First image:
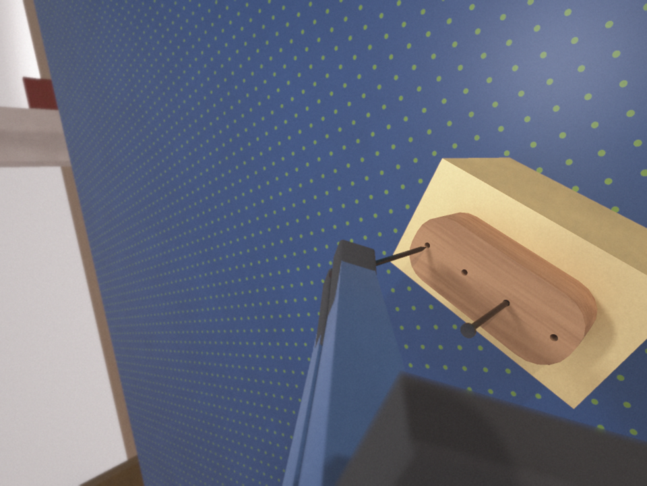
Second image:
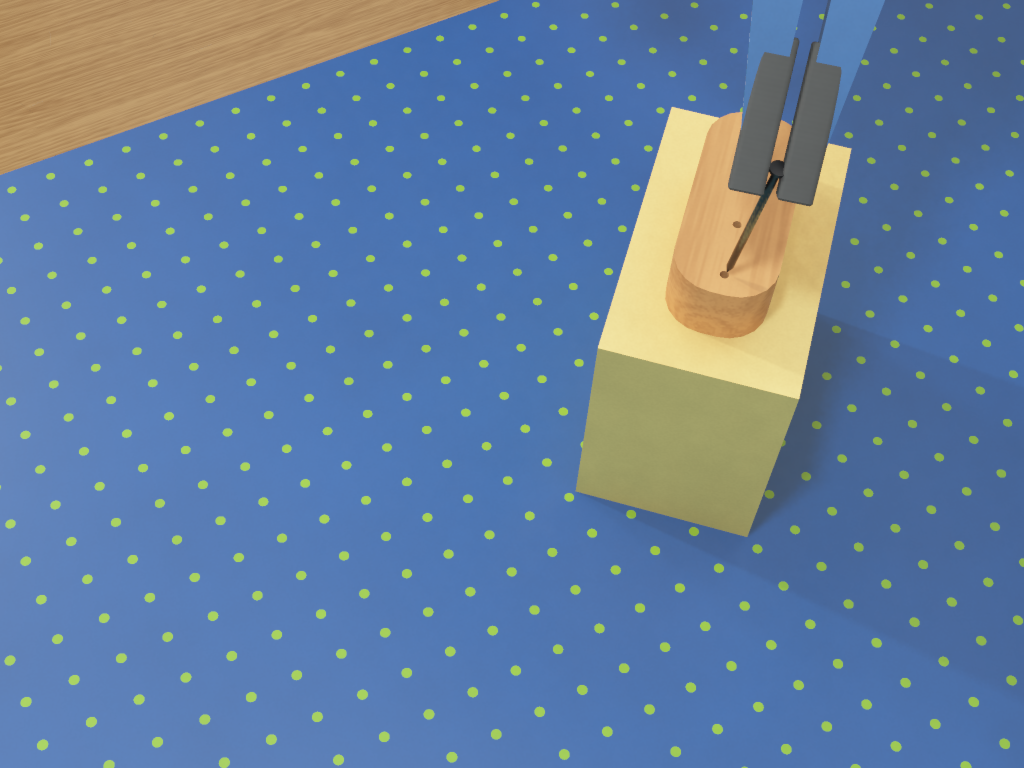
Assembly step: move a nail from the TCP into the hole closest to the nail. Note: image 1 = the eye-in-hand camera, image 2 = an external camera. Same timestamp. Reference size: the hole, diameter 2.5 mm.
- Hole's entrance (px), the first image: (427, 245)
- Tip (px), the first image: (425, 247)
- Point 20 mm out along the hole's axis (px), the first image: (399, 254)
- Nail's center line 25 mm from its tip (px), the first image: (382, 261)
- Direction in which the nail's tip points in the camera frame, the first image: [0.78, -0.19, 0.60]
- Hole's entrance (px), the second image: (724, 274)
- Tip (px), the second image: (727, 271)
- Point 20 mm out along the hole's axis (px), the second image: (736, 226)
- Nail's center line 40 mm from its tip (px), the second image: (769, 187)
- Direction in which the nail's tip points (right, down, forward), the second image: [-0.12, 0.44, 0.89]
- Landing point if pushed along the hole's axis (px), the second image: (726, 274)
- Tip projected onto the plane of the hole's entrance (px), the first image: (427, 246)

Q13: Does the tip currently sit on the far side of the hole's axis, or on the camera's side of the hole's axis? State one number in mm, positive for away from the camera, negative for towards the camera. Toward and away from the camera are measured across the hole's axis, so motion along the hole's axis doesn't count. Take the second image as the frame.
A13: 0.3

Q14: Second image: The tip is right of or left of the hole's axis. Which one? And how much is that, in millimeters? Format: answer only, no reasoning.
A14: Right, 0.5 mm

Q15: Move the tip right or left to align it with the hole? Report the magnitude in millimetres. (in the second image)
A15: Left, 0.5 mm

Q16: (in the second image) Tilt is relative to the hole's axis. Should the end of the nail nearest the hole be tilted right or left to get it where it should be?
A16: right

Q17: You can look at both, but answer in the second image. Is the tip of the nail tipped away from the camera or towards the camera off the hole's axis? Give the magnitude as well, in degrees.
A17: Away, 5 degrees

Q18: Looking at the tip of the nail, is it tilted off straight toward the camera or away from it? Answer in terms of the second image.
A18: Away
